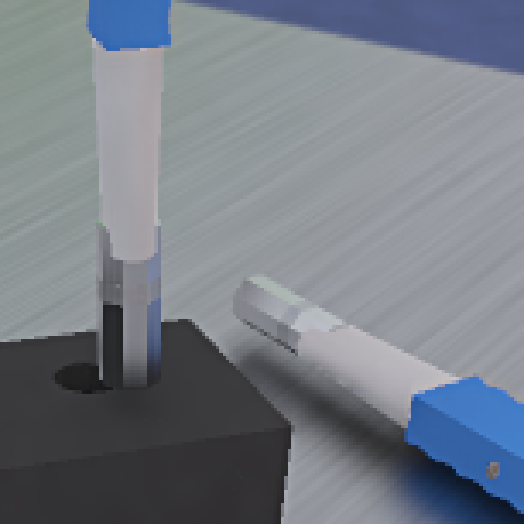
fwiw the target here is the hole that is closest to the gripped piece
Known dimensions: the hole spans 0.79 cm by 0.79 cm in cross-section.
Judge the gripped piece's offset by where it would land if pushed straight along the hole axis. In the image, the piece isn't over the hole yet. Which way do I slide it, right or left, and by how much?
Left, 5 mm

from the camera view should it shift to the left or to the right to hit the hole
to the left

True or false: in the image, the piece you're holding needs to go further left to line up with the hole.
True

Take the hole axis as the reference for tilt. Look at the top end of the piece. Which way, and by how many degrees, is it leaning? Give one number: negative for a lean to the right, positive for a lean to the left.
+4°

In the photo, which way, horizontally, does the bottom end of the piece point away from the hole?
Right

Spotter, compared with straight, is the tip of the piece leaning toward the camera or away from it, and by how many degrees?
Toward the camera, 4°

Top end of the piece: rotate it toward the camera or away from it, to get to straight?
Toward

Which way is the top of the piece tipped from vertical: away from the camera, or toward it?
away

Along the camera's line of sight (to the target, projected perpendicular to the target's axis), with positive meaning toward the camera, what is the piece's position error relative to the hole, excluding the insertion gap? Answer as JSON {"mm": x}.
{"mm": 6}

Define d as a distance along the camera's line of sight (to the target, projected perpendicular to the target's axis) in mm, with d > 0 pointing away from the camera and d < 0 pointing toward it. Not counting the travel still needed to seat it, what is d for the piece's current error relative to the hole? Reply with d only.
-6
